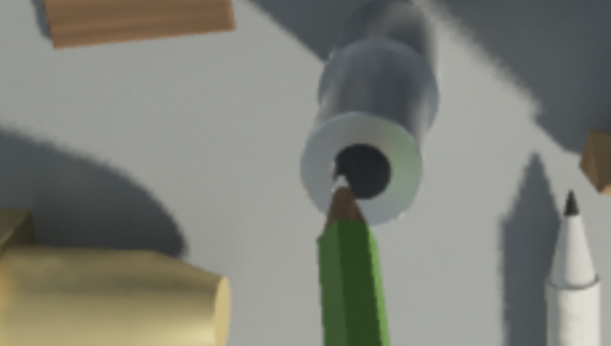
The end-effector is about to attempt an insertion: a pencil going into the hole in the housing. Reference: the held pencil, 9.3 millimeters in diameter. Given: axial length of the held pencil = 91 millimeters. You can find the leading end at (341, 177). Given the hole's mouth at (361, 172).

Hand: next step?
Tilt the pencil's back end 13 deg left and 17 deg towards the camera, pivoting on its leading end. Move the pencil 0.0030 m right. Then guide it straight in.

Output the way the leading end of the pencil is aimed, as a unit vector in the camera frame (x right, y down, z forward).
[-0.10, -0.64, 0.76]

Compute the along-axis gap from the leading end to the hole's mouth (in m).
0.0048 m

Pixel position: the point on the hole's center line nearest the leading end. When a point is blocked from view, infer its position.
(359, 182)

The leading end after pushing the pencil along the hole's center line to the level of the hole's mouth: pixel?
(343, 167)
